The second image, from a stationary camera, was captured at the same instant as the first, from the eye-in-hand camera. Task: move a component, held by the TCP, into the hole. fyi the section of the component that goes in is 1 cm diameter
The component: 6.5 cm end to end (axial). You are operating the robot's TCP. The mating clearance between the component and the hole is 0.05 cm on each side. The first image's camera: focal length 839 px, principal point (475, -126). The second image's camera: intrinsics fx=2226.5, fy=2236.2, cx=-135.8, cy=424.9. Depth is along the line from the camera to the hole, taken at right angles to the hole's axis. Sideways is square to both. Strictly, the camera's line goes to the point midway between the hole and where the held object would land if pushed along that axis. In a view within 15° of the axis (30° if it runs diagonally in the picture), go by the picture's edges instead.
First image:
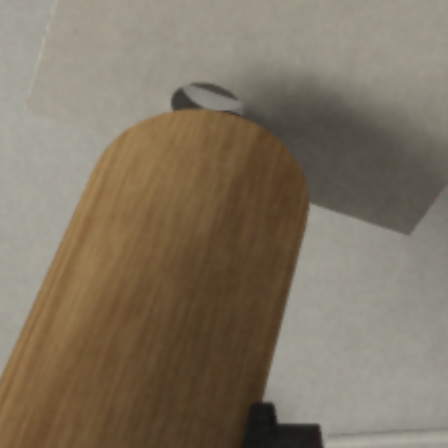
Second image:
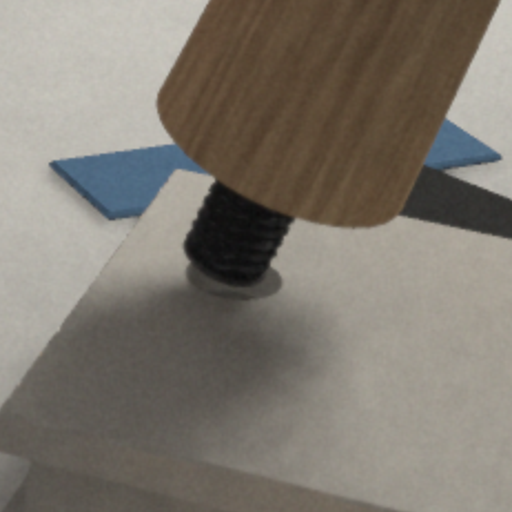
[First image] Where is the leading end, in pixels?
(222, 137)
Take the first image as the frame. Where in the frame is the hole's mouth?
(207, 108)
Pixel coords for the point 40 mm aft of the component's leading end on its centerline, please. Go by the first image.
(146, 359)
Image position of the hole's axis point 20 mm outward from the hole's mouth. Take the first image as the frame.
(161, 224)
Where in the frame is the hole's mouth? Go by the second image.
(233, 276)
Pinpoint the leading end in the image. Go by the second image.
(222, 262)
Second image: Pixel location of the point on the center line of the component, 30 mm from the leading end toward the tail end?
(340, 30)
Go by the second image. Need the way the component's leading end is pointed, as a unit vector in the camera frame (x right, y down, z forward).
[-0.32, 0.75, 0.58]
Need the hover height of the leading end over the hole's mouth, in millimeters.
3.4 mm
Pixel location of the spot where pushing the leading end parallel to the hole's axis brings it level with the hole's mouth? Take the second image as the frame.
(218, 289)
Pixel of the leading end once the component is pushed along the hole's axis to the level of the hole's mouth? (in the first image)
(229, 119)
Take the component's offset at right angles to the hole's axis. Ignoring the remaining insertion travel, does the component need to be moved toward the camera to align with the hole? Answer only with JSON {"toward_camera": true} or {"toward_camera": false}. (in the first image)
{"toward_camera": true}
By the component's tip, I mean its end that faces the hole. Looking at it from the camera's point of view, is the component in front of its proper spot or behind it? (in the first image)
behind
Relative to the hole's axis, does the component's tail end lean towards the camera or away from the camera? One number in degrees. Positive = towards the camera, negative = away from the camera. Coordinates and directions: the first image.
17
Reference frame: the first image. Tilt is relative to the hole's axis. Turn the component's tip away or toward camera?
toward
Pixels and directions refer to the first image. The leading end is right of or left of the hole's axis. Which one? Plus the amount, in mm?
Right, 3.7 mm
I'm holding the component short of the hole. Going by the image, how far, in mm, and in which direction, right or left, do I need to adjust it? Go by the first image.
3.7 mm, left
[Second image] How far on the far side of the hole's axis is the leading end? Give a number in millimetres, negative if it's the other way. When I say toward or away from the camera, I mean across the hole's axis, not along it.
-3.5
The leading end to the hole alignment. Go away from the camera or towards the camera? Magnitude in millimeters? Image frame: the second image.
Away, 3.5 mm
